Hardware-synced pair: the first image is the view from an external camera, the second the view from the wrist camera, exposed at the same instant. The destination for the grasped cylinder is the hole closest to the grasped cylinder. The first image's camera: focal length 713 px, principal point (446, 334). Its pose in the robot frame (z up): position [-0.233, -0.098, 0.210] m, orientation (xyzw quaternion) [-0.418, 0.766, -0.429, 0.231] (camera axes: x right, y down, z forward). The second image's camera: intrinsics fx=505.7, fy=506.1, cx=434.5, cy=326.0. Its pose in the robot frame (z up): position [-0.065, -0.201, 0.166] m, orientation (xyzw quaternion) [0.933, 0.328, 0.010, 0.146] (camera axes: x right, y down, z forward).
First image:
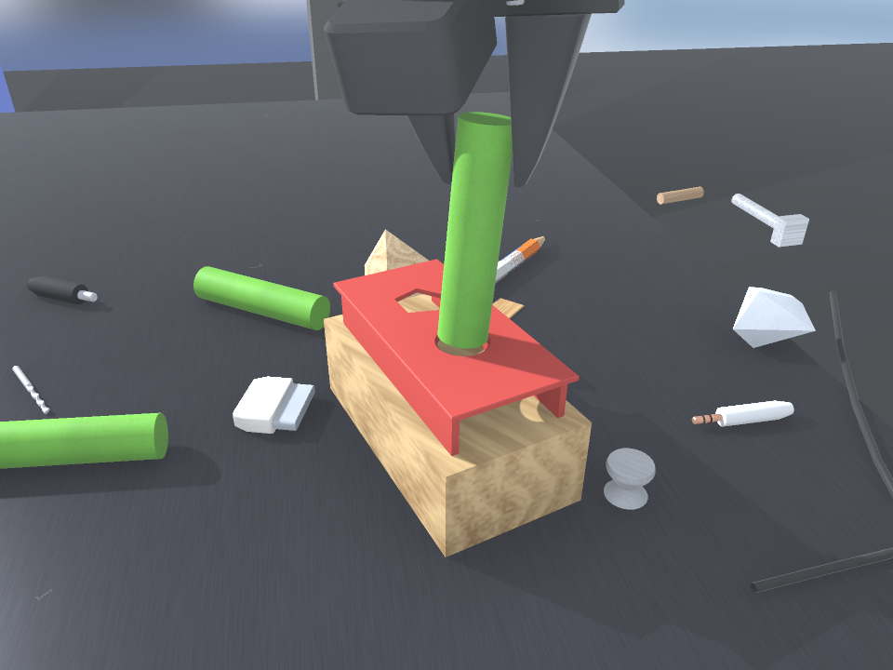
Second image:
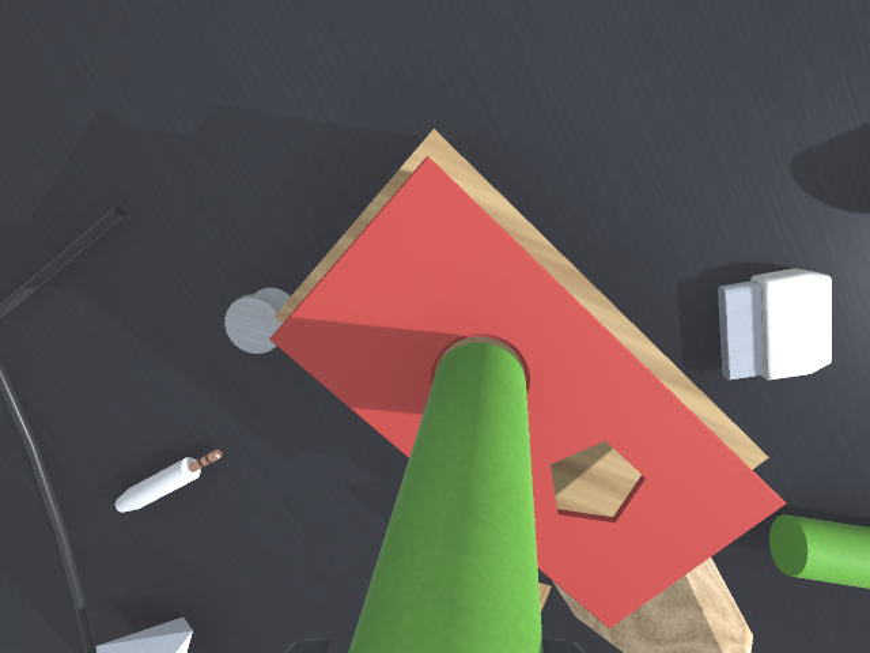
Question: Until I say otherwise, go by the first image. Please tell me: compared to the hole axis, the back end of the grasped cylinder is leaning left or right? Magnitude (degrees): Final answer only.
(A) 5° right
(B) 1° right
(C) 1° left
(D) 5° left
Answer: A
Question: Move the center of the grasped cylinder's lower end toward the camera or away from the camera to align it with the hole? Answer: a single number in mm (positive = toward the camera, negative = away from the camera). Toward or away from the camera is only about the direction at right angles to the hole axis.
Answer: 0
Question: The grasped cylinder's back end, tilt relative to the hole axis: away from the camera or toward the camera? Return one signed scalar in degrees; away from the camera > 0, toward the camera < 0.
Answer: 3
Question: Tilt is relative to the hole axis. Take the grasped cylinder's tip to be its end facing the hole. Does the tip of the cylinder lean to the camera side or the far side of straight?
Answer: It leans to the camera side, by 3°.
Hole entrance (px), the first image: (462, 340)
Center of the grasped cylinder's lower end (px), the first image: (462, 335)
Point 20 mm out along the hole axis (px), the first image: (463, 296)
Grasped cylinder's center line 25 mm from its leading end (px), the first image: (469, 277)
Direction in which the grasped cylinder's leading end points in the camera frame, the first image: [-0.09, 0.87, 0.48]
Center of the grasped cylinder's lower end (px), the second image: (479, 384)
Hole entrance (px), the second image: (479, 381)
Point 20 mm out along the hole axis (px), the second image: (480, 422)
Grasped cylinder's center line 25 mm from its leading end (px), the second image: (471, 450)
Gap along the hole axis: 2 mm
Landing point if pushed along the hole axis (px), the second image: (479, 380)
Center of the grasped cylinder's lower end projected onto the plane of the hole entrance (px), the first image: (462, 340)
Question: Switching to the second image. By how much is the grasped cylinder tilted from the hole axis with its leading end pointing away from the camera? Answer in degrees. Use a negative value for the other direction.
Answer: -4
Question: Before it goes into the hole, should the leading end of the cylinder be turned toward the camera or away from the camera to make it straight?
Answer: away
